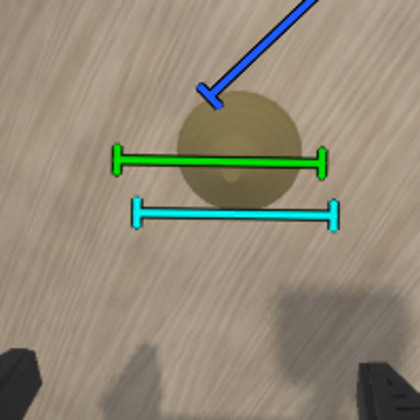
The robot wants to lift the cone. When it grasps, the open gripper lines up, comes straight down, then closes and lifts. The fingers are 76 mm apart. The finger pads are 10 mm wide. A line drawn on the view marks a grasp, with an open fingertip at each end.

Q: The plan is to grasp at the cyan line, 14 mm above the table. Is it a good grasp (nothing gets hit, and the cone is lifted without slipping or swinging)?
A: No.
